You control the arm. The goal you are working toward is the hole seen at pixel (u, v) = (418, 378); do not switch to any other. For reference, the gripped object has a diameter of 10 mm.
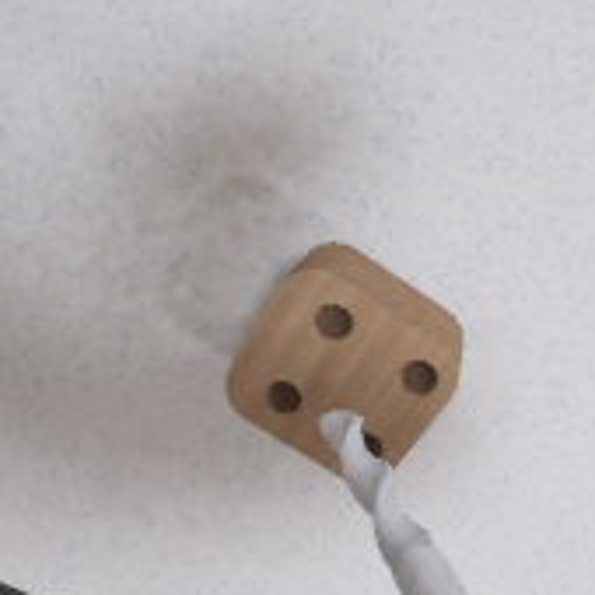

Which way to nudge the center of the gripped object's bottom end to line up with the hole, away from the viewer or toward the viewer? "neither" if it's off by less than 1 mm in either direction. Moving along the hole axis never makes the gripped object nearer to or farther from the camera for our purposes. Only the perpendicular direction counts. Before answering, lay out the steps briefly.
Leading end at (339, 419), hole at (418, 378)
Gap along the axis ≈ 44.1 mm
Pushed straight in, it lands at (368, 346)
Its miss has a component of 15.6 px toward the viewer
Scale that way ≈ 3.2 px/mm
Offset = 15.6 / 3.2 = 4.9 mm
Answer: Away
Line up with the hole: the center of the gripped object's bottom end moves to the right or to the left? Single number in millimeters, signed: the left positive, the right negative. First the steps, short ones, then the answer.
Leading end at (339, 419), hole at (418, 378)
Gap along the axis ≈ 44.1 mm
Pushed straight in, it lands at (368, 346)
Its miss has a component of 57.4 px to the left
Scale that way ≈ 3.53 px/mm
Offset = 57.4 / 3.53 = 16.3 mm
Answer: -16.3
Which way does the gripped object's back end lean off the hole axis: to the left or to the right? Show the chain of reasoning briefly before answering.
Leading end at (339, 419)
50 mm back along its center line: (401, 535)
If it were straight, that would be at (291, 546)
The difference has a component of 102.5 px to the right
At about 5.42 px/mm, that's 102.5 / 5.42 = 18.9 mm
Its back end leans asin(18.9 / 50) = 22° that way, so its leading end points to the left
Answer: Right
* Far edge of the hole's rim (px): (413, 394)
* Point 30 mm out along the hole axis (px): (406, 428)
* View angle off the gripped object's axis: 29°
